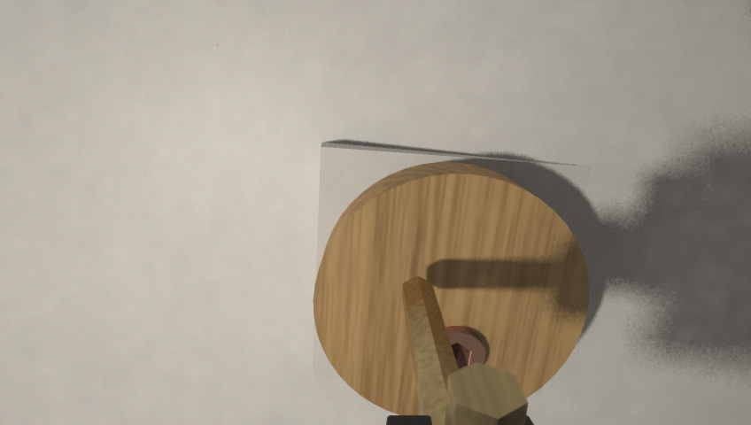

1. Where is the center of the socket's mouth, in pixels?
[455, 357]
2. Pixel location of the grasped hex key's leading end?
[416, 289]
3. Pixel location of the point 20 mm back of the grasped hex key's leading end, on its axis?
[425, 329]
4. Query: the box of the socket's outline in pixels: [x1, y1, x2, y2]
[440, 344, 470, 371]
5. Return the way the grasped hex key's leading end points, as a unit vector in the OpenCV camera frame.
[-0.02, -0.33, 0.95]
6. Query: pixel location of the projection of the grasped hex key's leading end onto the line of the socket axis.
[459, 371]
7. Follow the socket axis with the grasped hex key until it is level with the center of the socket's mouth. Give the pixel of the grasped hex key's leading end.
[414, 279]
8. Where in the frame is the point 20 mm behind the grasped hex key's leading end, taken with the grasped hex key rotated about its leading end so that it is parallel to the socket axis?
[424, 326]
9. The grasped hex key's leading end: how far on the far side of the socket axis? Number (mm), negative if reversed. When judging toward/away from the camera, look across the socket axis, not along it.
-30.4
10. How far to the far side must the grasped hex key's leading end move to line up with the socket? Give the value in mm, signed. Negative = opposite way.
30.4
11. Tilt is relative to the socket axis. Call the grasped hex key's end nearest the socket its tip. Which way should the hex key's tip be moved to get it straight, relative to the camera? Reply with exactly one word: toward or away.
away
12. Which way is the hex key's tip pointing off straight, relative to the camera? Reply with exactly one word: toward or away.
toward
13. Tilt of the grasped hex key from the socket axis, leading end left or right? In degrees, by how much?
1 deg left
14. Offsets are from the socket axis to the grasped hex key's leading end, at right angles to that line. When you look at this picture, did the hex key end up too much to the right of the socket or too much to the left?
left
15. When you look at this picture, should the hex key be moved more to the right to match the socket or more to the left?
right
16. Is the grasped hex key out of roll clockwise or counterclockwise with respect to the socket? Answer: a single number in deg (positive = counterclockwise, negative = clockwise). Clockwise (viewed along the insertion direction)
4
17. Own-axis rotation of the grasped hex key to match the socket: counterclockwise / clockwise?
clockwise
